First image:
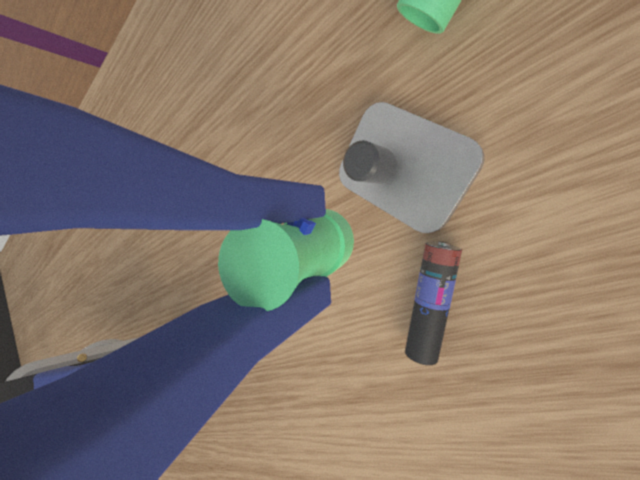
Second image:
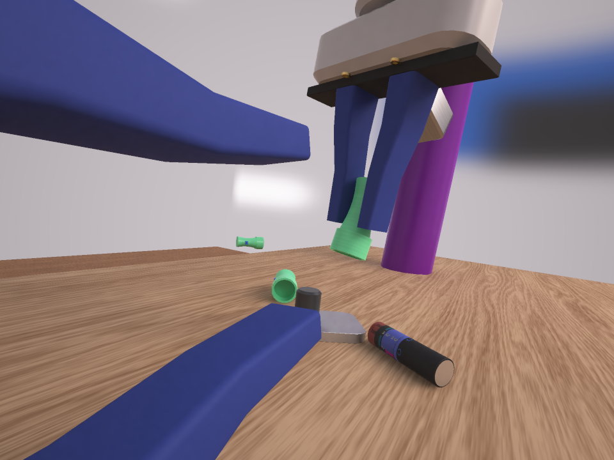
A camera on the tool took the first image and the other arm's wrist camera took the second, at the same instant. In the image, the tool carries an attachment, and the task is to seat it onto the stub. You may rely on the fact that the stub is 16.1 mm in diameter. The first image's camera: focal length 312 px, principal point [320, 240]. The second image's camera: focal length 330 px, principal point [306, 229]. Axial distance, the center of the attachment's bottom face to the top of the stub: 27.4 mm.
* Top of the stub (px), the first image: [358, 160]
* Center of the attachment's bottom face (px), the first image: [323, 240]
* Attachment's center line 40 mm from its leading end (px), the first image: [264, 263]
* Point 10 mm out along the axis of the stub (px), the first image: [346, 157]
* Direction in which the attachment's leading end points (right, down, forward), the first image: [0.32, -0.12, 0.94]
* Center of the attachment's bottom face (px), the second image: [347, 254]
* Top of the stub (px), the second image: [309, 289]
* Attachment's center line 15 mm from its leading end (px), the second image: [355, 229]
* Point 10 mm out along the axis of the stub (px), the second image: [310, 273]
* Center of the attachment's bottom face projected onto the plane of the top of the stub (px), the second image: [341, 302]
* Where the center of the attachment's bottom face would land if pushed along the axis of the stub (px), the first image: [361, 233]

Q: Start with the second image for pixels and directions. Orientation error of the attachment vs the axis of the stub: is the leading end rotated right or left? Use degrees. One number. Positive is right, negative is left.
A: -12.7

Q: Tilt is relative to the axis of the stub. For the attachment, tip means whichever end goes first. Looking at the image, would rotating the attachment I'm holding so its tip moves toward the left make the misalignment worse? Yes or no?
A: Yes

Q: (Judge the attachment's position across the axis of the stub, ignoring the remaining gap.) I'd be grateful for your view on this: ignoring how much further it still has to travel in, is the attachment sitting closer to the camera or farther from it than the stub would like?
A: closer

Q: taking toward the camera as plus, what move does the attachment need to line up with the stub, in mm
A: -21.0 mm

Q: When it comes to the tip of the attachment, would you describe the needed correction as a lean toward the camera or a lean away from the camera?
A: Away

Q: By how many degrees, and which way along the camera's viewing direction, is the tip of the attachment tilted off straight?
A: 10.0° toward the camera
